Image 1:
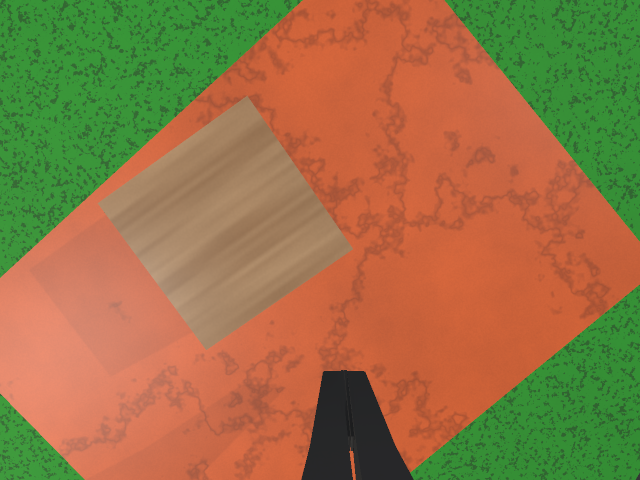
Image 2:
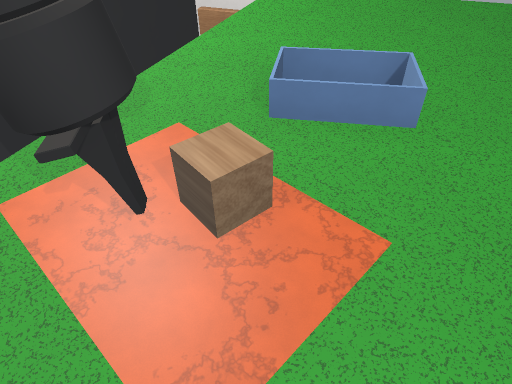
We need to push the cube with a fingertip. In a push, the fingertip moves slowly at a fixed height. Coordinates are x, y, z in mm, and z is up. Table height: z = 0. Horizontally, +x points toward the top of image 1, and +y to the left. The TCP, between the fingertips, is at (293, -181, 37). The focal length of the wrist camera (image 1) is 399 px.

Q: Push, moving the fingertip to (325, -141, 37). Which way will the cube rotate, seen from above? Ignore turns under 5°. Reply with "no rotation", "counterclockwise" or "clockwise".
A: clockwise
